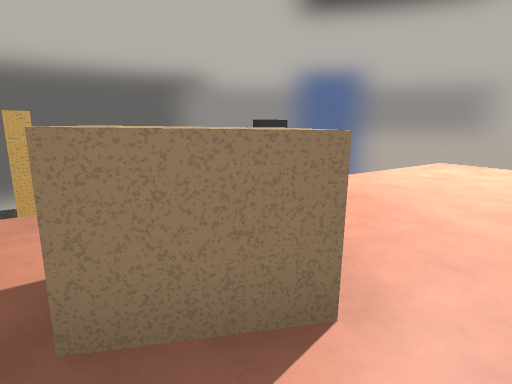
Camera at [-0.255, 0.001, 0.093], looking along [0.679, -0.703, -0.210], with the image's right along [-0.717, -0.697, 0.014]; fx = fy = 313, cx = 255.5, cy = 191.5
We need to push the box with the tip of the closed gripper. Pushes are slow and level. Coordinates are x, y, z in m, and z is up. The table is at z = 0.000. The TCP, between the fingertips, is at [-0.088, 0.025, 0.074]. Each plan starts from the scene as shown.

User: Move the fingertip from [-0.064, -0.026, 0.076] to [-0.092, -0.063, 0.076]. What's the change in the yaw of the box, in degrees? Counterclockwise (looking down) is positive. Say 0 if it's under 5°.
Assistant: 0

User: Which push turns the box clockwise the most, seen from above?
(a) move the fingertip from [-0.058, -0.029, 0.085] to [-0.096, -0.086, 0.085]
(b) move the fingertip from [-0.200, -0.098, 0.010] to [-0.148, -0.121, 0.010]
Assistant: (a)
